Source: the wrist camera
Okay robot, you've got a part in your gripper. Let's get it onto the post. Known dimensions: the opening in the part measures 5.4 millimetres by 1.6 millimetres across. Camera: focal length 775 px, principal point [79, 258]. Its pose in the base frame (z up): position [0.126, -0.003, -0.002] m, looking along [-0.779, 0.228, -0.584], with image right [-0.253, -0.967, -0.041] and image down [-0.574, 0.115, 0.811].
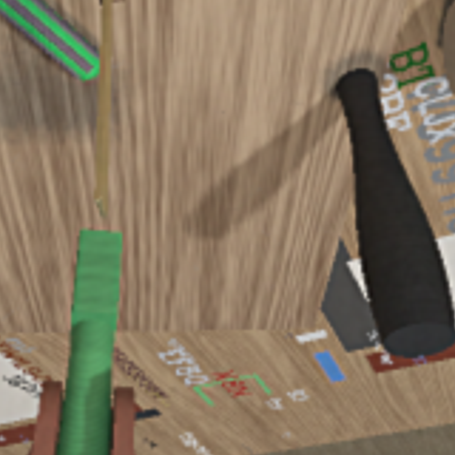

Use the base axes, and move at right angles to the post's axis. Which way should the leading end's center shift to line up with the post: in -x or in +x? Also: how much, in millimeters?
0.0 mm

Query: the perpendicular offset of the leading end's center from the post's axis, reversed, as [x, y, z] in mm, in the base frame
[0.0, 0.0, 0.0]

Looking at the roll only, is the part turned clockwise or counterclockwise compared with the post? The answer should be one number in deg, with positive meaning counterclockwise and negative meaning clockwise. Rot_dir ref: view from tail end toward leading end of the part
-16

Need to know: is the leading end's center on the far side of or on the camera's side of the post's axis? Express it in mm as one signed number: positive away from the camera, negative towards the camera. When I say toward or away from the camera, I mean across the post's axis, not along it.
0.0

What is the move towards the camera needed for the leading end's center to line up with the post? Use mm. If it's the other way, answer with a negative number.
0.0

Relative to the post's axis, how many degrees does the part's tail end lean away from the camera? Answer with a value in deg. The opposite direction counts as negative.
-2

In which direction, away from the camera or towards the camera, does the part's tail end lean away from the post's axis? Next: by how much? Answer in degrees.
2° towards

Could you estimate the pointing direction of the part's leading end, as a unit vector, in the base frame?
[-0.04, -0.03, -1.00]

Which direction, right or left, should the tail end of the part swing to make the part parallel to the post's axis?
right

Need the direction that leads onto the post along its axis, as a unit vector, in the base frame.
[0.00, 0.00, -1.00]

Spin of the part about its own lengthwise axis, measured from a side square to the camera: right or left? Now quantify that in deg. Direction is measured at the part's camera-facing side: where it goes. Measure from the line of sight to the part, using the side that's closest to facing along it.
0°

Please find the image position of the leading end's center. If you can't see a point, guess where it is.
[99, 249]

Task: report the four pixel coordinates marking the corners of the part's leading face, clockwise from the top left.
[79, 227], [123, 230], [118, 271], [77, 267]

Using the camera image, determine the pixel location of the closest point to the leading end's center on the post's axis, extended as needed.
[99, 249]

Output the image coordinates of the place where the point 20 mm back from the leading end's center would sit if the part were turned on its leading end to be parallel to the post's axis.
[96, 357]

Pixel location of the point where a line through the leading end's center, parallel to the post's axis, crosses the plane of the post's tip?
[100, 209]

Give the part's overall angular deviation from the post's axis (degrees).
3
